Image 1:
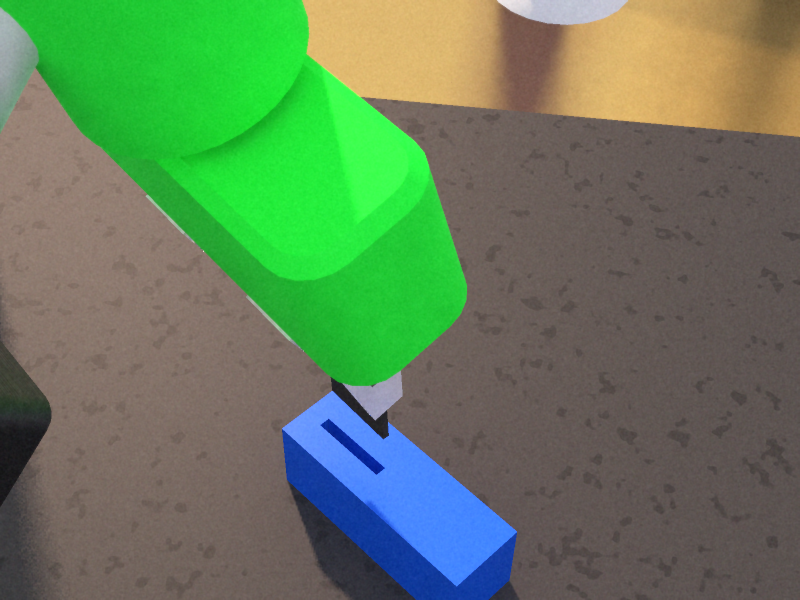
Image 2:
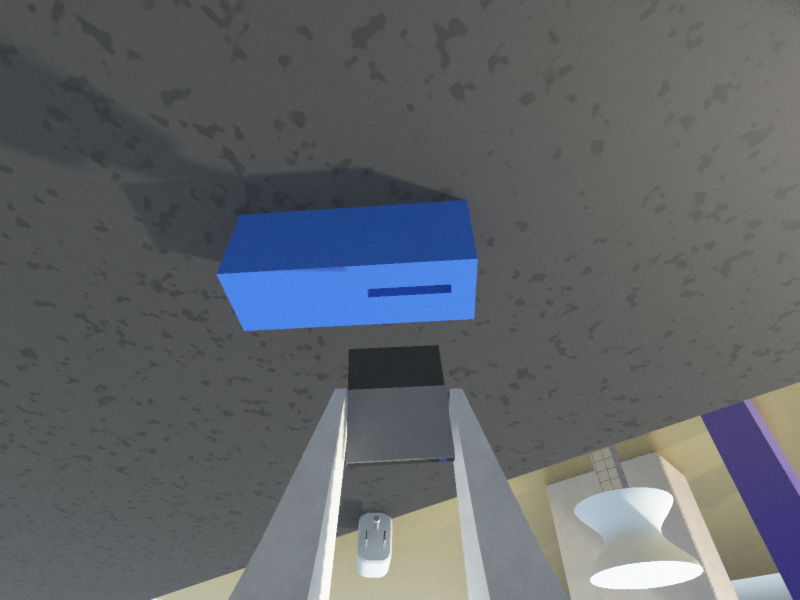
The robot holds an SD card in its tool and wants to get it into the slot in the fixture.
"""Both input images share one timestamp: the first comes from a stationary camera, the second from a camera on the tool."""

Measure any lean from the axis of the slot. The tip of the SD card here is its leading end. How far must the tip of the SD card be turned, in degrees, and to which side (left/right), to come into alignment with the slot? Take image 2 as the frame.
3 degrees, right

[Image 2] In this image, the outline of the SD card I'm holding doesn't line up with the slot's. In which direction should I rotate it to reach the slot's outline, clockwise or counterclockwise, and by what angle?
Counterclockwise, 4°.

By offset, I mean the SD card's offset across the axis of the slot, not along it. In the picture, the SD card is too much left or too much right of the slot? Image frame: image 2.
Too much left

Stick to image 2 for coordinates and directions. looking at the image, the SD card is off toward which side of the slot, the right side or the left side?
the left side

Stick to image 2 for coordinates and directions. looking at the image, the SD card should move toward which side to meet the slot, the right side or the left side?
the right side
